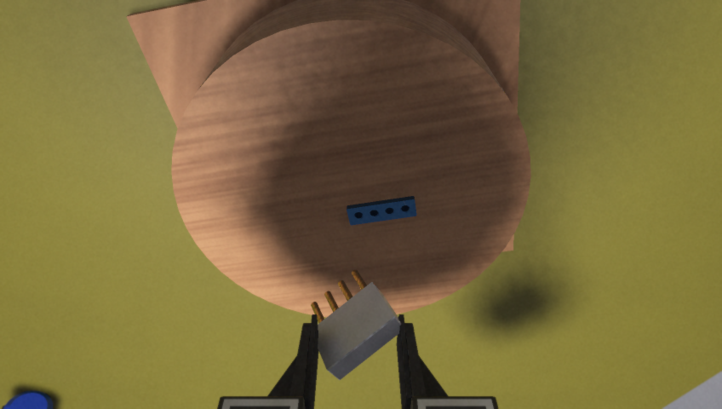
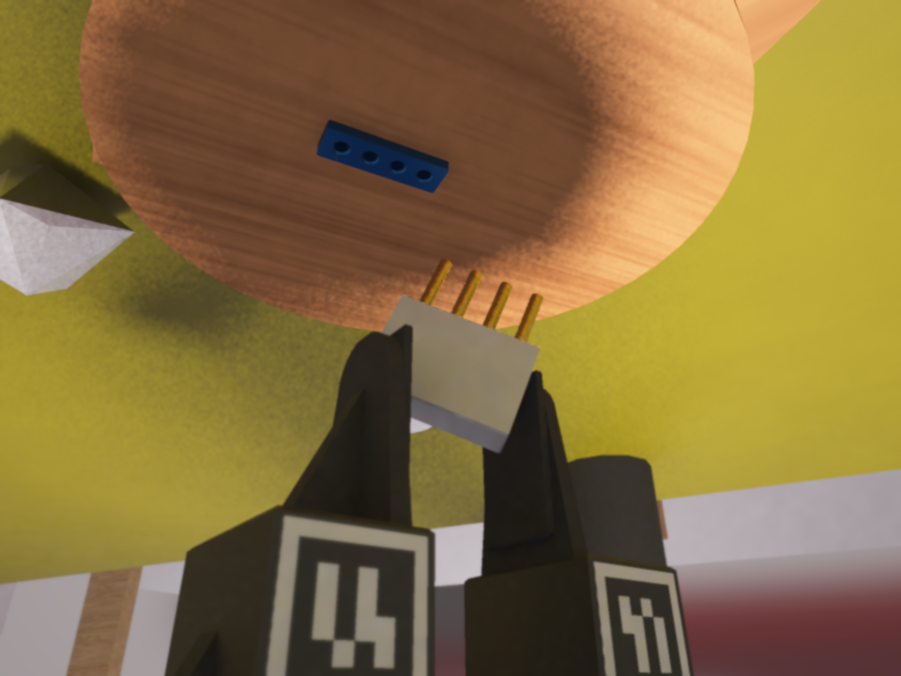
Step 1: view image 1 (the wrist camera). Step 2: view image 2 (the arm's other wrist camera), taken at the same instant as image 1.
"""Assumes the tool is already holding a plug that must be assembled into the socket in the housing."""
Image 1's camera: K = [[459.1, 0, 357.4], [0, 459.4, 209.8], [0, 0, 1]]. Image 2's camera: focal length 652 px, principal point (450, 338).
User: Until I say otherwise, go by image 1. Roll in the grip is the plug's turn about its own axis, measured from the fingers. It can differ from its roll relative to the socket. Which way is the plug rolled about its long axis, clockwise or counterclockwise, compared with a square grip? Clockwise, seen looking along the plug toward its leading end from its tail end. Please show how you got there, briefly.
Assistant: Across its leading end, its midline runs from (311, 306) to (357, 270)
Square in the fingers, that would run from (306, 295) to (361, 282)
So it's rolled about 33° counterclockwise
Answer: Counterclockwise
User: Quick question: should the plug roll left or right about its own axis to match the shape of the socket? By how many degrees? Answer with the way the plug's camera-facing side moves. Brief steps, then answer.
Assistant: Across its leading end, its midline runs from (311, 306) to (357, 270)
Matched to the socket, that would run from (307, 299) to (360, 277)
So it's rolled about 21° left
Answer: 21° right
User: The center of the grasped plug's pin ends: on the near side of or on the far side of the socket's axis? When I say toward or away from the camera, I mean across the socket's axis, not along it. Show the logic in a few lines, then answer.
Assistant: Image 1: leading end at (334, 288), socket at (381, 212)
Image 2: leading end at (491, 280), socket at (383, 162)
Let g be the gap along the axis, d the offset away from image 1's camera, and s the offset to the right in image 1
s ≈ -14.7 mm
In image 1 it looks 21.3 mm out along the axis: 0.6 g + 0.79 d + 0.07 s = 21.3
In image 2 it looks 16.3 mm out along the axis: 0.73 g - 0.6 d - 0.34 s = 16.3
Solving: g = 23.8 mm, d = 10.2 mm
Answer: Far side
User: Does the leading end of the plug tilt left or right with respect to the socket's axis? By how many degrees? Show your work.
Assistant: Leading end at (334, 288)
20 mm back along its center line: (358, 334)
If it were straight, that would be at (331, 345)
The difference has a component of 27.7 px right
At about 3.85 px/mm, that's 27.7 / 3.85 = 7.2 mm
Its tail end leans asin(7.2 / 20) = 21° that way, so its leading end points left
Answer: 21° left
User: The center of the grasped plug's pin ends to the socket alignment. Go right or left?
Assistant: Right
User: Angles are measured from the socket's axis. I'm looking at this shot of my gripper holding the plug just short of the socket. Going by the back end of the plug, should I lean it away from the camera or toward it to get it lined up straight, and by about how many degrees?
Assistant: Away from the camera, 8°
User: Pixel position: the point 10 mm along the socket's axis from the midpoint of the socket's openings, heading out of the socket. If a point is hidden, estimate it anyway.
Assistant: (383, 232)
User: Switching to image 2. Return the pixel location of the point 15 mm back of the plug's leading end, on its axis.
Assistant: (457, 354)
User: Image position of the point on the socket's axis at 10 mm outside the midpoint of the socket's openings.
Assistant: (381, 207)
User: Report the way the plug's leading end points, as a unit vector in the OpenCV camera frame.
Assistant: [0.36, -0.76, 0.55]
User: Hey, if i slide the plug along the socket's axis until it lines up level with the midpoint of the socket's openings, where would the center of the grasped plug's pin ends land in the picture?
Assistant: (486, 165)
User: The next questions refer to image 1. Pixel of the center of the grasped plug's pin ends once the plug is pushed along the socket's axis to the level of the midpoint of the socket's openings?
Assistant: (337, 236)
